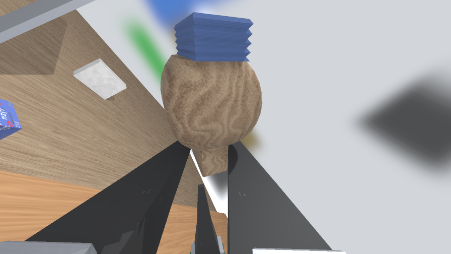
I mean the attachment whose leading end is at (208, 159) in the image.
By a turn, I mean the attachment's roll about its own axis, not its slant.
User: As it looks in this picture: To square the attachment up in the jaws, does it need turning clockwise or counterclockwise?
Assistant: clockwise
